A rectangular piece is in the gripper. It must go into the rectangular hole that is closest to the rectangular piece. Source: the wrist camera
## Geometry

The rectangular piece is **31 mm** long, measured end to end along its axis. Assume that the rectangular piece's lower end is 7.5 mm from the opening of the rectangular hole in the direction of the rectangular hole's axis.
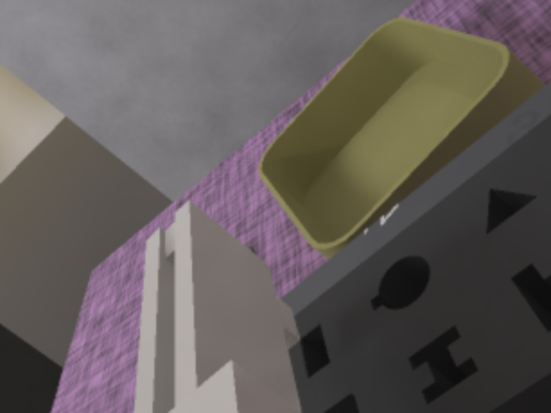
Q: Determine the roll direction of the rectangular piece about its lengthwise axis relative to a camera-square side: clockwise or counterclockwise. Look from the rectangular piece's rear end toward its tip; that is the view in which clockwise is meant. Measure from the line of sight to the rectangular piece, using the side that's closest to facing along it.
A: clockwise
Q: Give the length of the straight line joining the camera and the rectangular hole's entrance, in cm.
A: 15.5 cm
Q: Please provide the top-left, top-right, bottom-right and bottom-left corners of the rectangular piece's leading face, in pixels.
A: (276, 320), (291, 308), (300, 339), (284, 352)
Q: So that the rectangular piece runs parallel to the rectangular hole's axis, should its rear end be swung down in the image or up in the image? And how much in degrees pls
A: down, 1°
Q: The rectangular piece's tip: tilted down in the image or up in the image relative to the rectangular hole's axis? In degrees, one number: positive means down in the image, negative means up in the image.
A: 1
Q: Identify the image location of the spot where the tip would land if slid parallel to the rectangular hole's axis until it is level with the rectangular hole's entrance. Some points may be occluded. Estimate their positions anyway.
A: (314, 350)
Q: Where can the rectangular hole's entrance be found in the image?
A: (313, 349)
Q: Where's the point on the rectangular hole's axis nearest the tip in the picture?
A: (287, 329)
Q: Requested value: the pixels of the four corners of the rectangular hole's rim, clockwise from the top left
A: (299, 338), (319, 323), (329, 361), (308, 377)
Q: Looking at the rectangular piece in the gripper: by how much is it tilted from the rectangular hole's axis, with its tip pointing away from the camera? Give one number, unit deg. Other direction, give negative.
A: 0
